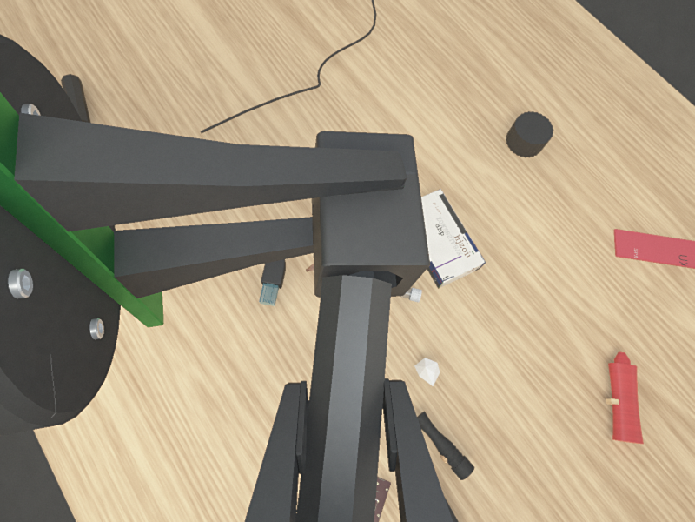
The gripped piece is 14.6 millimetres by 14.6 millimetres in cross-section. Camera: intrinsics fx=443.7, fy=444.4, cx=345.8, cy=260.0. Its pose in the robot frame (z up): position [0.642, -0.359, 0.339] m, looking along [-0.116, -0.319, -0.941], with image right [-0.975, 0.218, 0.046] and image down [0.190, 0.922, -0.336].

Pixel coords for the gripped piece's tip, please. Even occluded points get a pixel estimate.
(356, 283)
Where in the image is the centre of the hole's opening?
(368, 282)
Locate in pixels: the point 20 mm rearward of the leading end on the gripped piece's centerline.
(348, 377)
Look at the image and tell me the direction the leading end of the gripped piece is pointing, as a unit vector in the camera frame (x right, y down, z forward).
[0.10, -0.97, 0.23]
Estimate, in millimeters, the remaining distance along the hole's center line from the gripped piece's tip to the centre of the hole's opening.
2 mm
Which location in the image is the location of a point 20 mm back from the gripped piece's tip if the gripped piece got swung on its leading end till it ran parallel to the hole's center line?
(363, 377)
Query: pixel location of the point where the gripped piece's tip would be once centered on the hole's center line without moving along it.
(368, 289)
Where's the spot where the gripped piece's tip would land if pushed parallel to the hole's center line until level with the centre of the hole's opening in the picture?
(356, 275)
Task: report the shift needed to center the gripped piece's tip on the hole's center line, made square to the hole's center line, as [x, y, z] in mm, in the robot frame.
[-3.0, 0.7, -5.2]
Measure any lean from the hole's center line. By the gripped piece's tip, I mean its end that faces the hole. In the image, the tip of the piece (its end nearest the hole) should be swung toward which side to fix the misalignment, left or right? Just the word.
left
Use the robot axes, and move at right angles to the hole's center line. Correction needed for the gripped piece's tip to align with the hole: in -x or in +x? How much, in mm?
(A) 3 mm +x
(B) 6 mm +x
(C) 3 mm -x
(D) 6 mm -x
C
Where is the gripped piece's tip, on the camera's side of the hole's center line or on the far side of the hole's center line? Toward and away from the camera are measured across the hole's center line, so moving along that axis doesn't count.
camera's side
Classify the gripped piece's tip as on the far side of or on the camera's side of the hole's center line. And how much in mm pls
5 mm to the camera's side
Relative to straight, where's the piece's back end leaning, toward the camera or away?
It's leaning away from the camera.
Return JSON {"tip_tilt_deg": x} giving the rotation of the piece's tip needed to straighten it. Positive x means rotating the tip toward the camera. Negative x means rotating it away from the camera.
{"tip_tilt_deg": -7}
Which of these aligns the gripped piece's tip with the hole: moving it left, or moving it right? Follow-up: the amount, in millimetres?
3 mm right
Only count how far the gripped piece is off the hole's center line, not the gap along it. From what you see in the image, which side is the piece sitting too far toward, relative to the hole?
The left
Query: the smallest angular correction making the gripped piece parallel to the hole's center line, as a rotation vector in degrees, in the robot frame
[8, -2, 8]
